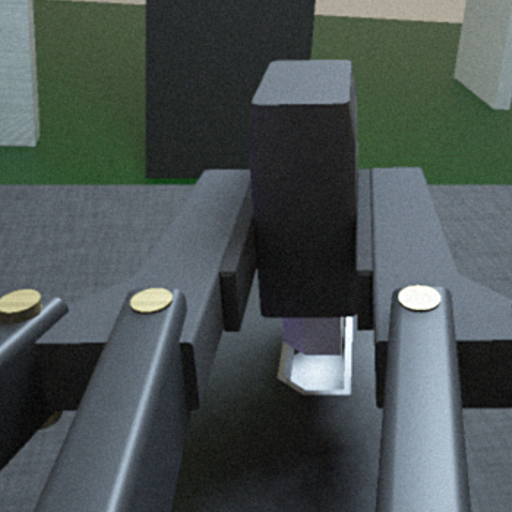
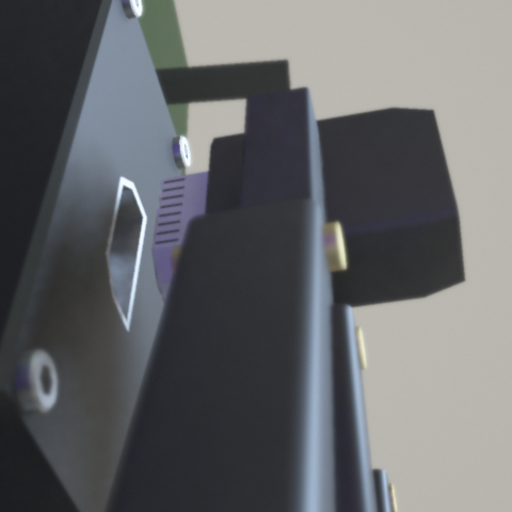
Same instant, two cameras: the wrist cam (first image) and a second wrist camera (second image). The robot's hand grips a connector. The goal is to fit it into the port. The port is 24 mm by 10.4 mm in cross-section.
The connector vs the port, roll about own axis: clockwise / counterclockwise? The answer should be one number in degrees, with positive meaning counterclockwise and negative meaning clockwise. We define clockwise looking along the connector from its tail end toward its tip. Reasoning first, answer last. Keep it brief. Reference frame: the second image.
Across its tip, its midline runs from (156,212) to (173,258)
Matched to the port, that would run from (156,212) to (173,258)
So it's rolled about 0°
So: 0
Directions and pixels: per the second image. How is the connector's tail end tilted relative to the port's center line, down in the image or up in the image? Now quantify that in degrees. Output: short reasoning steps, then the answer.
Tip at (165,236)
30 mm back along its center line: (358,206)
If it were straight, that would be at (358,206)
The difference has a component of 0.5 px up in the image
At about 6.67 px/mm, that's 0.5 / 6.67 = 0.1 mm
Its tail end leans asin(0.1 / 30) = 0° that way
So: 0°
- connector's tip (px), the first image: (315,315)
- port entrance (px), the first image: (316,345)
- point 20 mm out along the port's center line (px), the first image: (313,248)
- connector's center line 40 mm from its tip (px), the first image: (307,100)
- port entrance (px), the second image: (125,242)
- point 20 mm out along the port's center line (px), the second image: (251,223)
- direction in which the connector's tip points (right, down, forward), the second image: [-0.98, 0.15, 0.16]
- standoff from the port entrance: 6.4 mm
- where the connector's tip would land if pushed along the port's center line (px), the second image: (126,242)
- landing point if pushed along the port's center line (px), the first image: (317,344)
